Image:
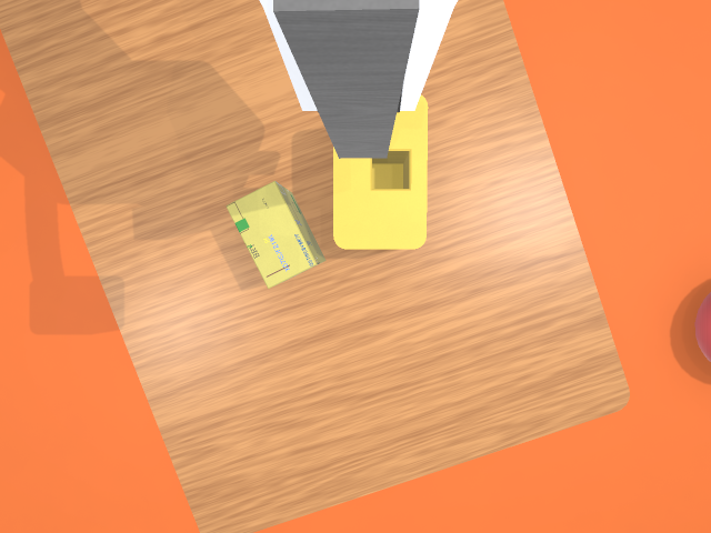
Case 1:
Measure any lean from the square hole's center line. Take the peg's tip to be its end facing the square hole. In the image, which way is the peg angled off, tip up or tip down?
Tip up

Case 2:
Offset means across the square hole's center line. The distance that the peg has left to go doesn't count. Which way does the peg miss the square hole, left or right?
left
